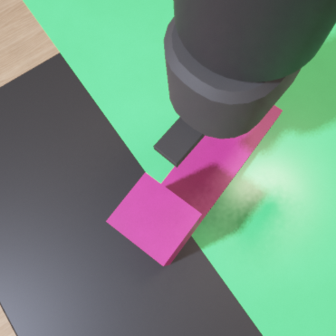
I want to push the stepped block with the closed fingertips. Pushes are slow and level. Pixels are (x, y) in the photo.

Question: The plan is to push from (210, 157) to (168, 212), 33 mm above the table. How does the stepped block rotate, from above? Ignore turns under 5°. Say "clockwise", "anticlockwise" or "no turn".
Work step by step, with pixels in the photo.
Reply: In the photo, it goes mostly down.
The center of mass is at (181, 197).
The push's line passes through the center of mass.
Pushing down, through the center of mass, slides it with almost no turn.
Answer: no turn
